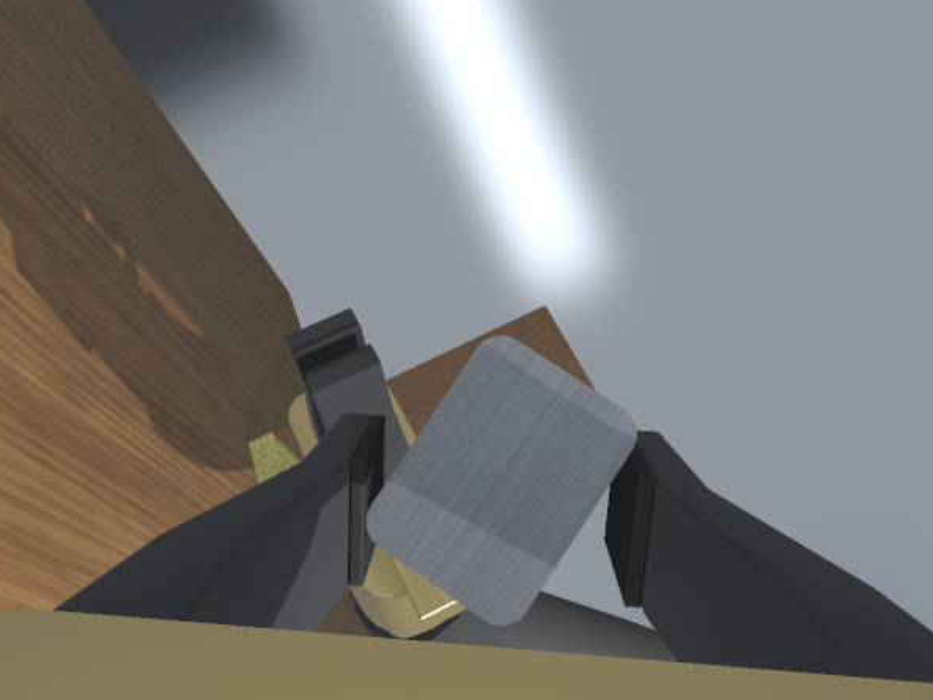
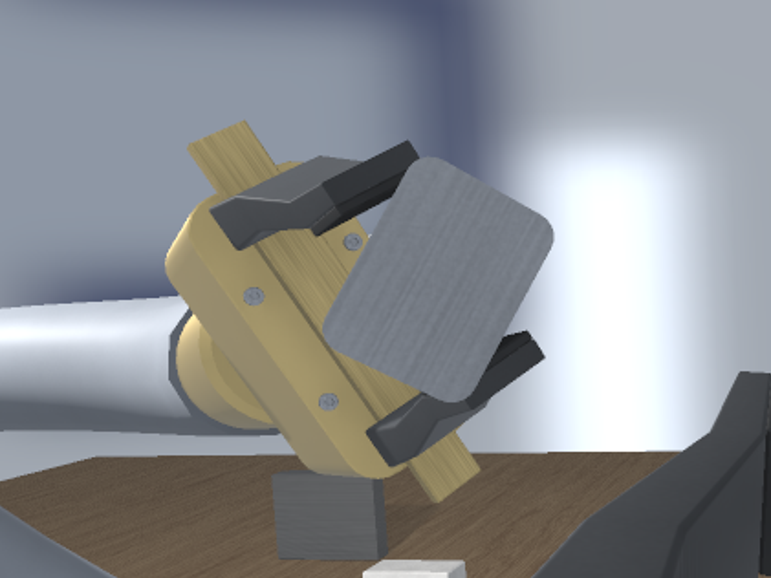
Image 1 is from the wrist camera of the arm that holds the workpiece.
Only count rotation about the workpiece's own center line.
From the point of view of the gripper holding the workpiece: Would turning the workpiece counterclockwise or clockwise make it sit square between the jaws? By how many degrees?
Counterclockwise, 30°

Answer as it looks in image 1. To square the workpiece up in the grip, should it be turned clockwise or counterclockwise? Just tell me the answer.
Counterclockwise

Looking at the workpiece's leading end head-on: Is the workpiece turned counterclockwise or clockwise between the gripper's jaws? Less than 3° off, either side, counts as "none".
Counterclockwise

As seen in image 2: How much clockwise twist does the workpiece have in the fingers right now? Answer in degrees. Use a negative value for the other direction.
-30

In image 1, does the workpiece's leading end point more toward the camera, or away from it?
Away
